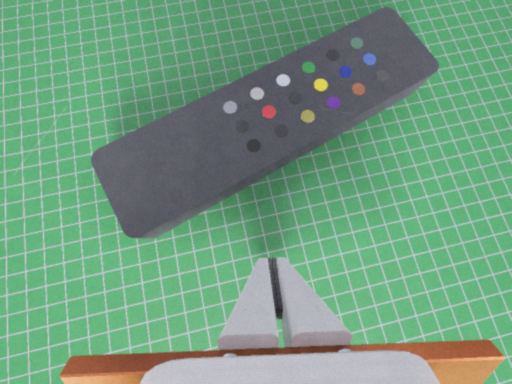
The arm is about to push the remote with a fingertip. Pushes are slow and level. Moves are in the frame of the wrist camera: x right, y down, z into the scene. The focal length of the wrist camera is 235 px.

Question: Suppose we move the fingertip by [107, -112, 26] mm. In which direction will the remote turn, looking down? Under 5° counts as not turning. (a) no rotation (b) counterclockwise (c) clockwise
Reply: a

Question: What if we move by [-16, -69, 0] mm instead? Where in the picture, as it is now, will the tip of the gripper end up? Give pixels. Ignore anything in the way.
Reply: [240, 125]
